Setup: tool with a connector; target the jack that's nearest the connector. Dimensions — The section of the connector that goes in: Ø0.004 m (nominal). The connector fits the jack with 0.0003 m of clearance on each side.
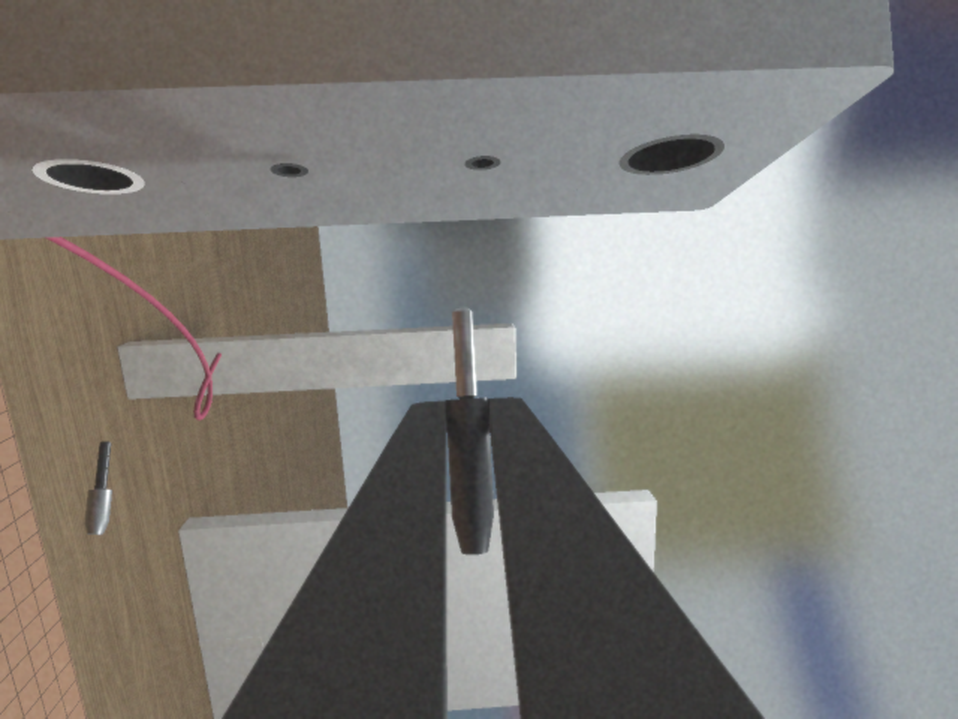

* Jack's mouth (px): (482, 163)
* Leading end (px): (461, 309)
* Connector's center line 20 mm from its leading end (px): (467, 408)
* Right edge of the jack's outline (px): (493, 162)
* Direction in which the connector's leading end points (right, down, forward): [-0.05, -1.00, 0.03]
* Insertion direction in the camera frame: [-0.05, -1.00, 0.03]
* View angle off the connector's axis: 82 degrees
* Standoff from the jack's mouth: 30.1 mm
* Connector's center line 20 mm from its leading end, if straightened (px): (467, 408)
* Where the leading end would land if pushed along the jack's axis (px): (453, 160)

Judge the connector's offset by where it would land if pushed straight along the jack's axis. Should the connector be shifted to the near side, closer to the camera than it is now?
No

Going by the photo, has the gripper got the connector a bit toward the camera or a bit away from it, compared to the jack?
A bit toward the camera, 2.1 mm.

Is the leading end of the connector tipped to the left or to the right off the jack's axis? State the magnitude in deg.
0 degrees

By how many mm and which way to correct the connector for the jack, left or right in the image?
5.8 mm right

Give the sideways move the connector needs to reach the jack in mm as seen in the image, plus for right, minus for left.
+5.8 mm
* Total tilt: 0 degrees
